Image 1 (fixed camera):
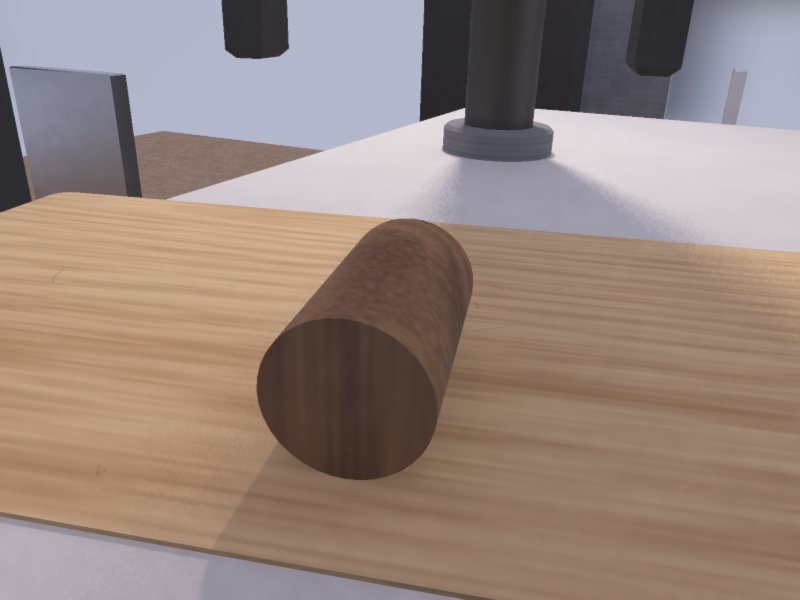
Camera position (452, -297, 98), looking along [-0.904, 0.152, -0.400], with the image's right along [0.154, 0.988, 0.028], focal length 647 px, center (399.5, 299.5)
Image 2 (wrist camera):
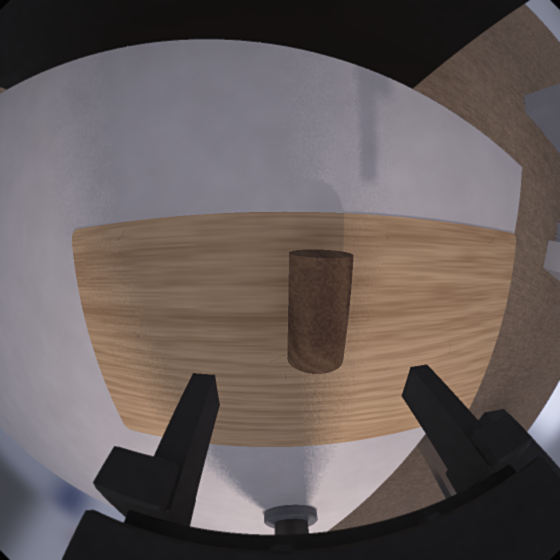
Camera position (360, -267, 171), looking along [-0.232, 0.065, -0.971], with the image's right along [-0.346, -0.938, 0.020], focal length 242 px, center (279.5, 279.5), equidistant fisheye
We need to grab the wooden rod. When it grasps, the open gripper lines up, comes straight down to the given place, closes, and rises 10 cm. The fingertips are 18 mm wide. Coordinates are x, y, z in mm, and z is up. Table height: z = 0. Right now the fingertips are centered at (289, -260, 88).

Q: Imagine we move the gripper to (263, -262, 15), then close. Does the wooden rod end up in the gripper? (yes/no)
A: yes

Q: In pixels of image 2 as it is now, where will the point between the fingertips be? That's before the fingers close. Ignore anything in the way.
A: (314, 350)

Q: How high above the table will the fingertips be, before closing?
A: 15 mm

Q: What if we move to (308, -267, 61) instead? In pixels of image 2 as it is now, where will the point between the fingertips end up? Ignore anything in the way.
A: (309, 322)

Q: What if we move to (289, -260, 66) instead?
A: (310, 361)

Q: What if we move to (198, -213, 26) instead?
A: (282, 431)

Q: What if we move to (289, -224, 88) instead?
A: (241, 408)

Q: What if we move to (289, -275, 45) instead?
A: (329, 334)

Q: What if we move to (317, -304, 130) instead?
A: (469, 345)

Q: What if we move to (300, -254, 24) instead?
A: (287, 315)
